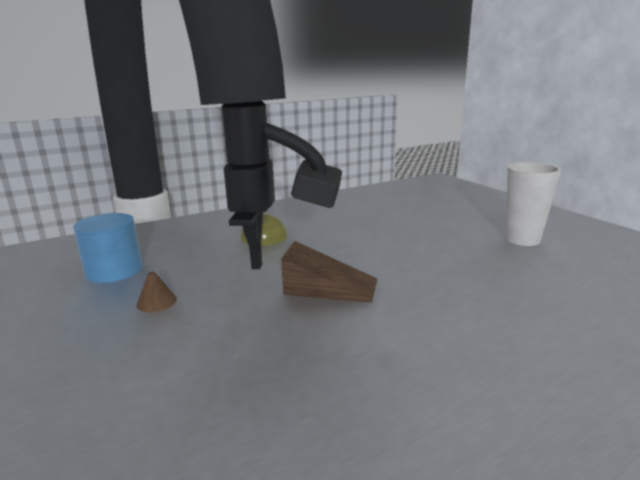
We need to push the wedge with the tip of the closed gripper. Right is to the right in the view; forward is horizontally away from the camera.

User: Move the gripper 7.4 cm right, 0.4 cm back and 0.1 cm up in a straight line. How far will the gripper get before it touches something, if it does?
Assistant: About 2.2 cm
